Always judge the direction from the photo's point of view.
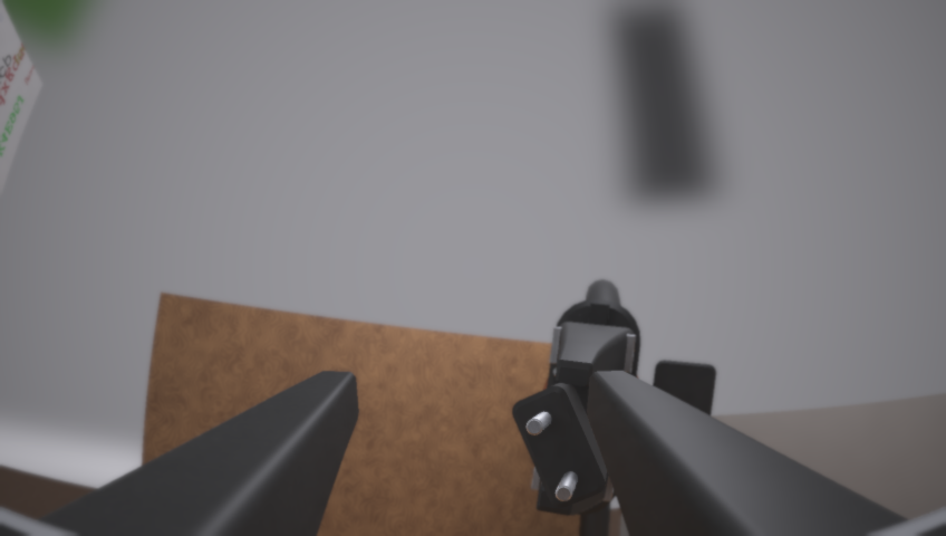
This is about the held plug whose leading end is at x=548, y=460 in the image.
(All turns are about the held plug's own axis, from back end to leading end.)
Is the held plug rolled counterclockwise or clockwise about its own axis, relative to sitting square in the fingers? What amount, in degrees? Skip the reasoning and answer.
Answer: 32° counterclockwise
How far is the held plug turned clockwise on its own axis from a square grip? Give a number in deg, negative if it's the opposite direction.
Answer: -32
